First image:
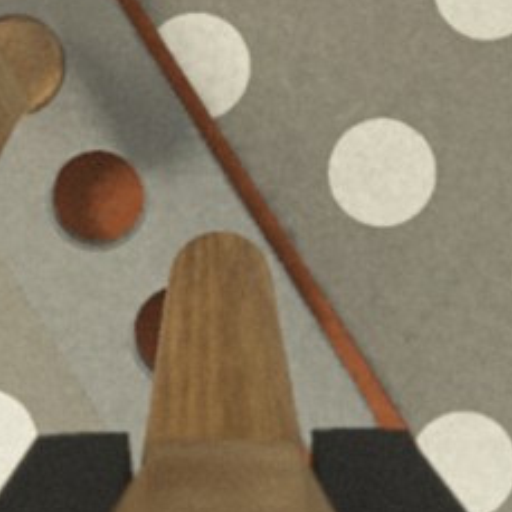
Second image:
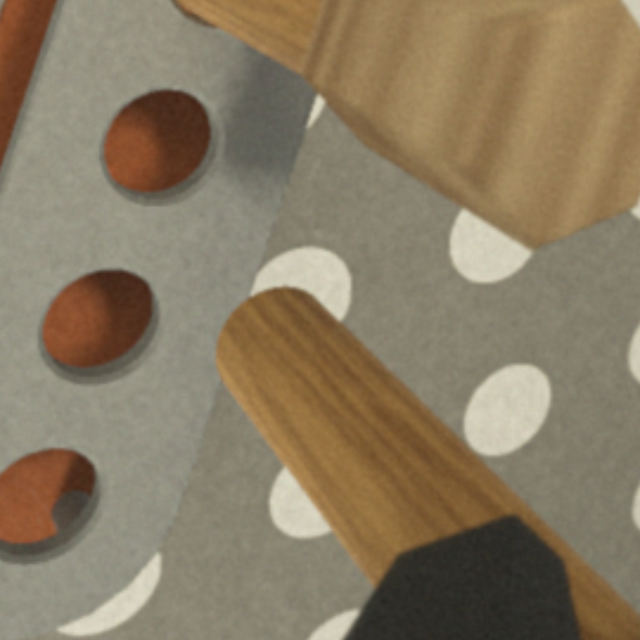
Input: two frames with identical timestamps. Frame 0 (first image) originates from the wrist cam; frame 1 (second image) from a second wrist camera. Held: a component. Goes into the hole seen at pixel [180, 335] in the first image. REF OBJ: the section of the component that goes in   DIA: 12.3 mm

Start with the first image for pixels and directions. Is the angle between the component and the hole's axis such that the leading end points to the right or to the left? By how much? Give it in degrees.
1 degree right

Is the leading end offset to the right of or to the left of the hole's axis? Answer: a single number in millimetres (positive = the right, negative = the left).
5.0

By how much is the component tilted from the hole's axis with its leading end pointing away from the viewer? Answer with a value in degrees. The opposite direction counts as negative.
0

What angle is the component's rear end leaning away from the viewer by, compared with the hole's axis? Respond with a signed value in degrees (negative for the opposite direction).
0

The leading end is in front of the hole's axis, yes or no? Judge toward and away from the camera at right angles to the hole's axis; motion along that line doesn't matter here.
yes

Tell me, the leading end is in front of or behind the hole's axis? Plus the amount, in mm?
12.1 mm in front
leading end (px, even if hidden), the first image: x=220, y=280
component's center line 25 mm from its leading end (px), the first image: x=221, y=355
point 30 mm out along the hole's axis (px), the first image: x=174, y=428
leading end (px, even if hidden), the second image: x=268, y=337
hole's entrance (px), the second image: x=104, y=325
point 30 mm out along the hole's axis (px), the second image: x=184, y=457
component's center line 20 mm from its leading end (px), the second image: x=346, y=426
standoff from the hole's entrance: 17.7 mm
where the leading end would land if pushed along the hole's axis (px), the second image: x=214, y=275
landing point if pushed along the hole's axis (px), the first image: x=218, y=243
